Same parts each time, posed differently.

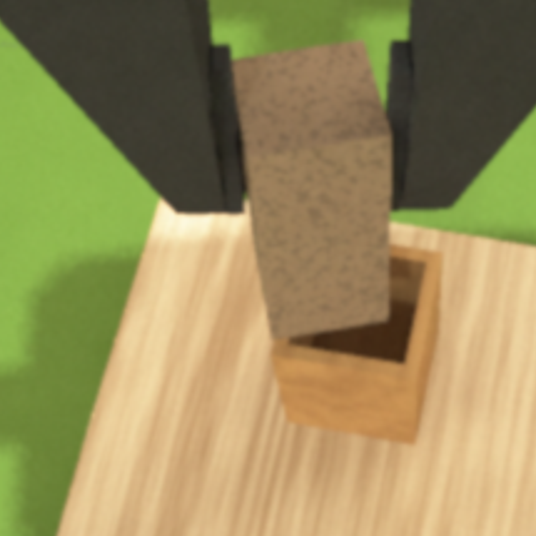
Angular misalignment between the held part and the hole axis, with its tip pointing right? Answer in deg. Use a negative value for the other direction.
-2.3
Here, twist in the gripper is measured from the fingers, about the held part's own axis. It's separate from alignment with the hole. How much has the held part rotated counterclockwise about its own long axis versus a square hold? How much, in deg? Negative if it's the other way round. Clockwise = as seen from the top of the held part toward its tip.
8.9

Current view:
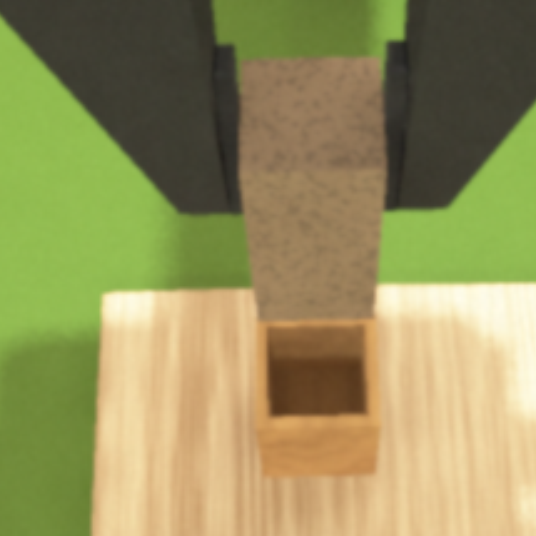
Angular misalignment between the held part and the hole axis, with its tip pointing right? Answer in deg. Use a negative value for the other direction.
0.0
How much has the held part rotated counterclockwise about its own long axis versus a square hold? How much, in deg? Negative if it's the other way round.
0.0

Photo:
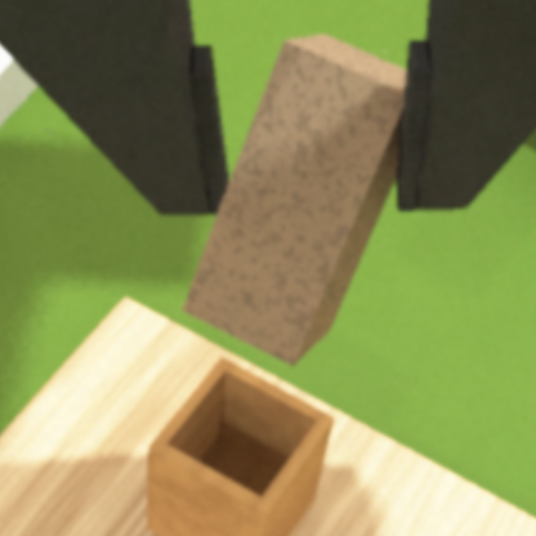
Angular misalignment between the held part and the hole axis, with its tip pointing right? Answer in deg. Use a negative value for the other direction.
-12.4
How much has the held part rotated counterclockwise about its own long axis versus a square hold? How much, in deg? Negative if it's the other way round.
-19.4

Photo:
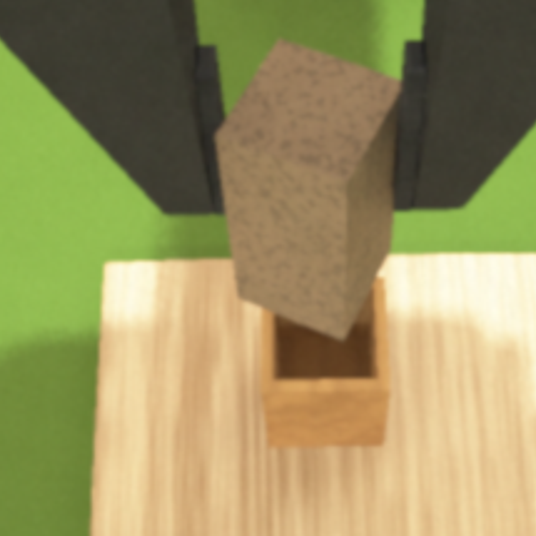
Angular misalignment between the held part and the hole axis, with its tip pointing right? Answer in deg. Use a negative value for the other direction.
0.0
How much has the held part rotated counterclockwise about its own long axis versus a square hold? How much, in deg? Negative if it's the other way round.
-26.3

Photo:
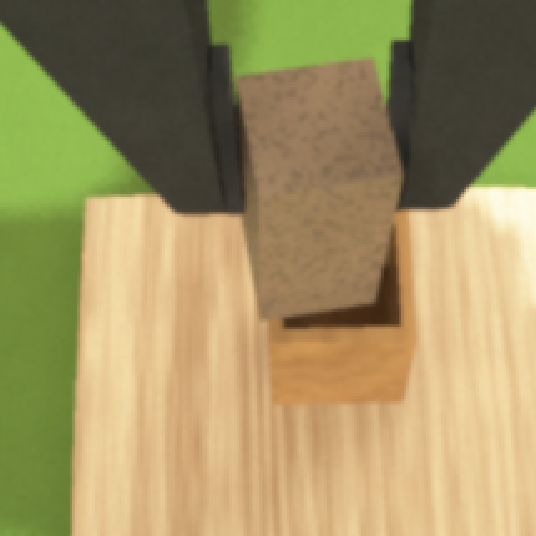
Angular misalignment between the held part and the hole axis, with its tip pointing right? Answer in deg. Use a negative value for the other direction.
-2.0
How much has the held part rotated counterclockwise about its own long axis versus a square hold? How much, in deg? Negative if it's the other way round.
9.6

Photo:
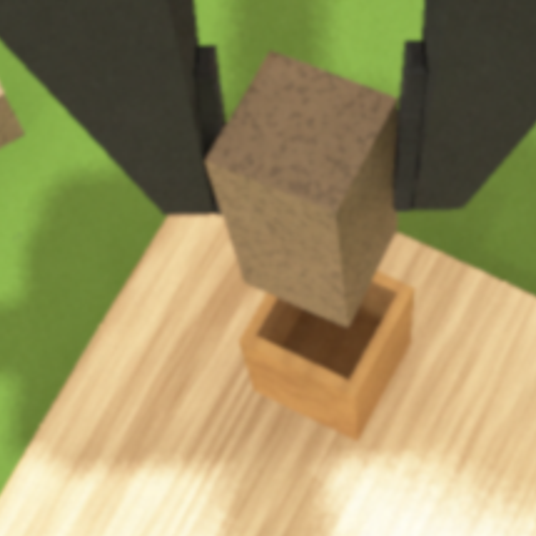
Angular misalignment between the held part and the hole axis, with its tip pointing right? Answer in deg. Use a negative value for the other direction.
0.9
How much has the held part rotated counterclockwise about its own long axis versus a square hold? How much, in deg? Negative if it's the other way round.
-27.1

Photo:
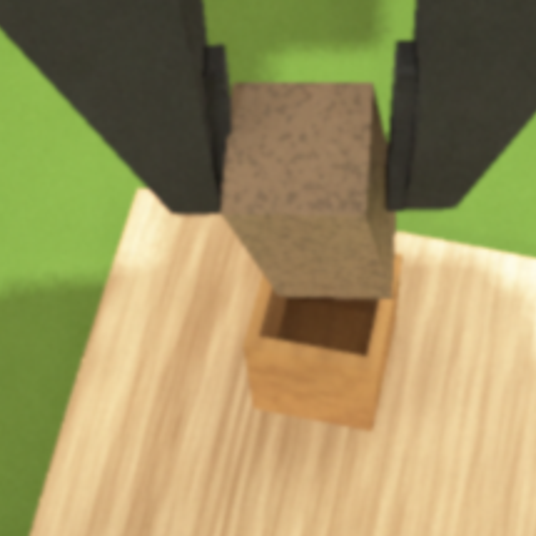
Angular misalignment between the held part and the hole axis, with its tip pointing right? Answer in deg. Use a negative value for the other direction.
7.3
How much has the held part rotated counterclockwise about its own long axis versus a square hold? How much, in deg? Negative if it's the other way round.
-4.8

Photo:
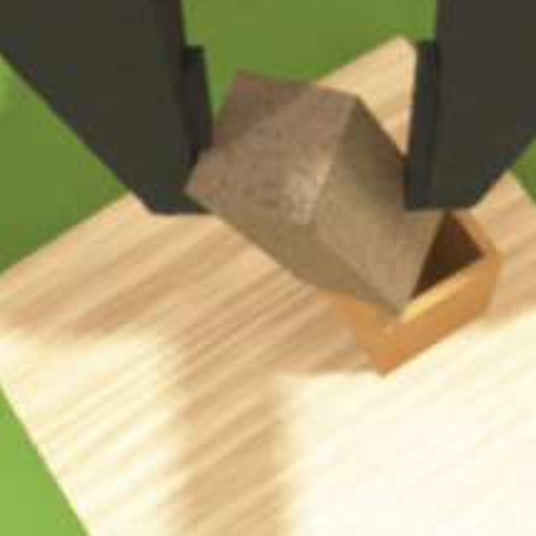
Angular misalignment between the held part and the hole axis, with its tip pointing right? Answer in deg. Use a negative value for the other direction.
18.8
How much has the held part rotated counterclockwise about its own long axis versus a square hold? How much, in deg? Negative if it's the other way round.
-23.8
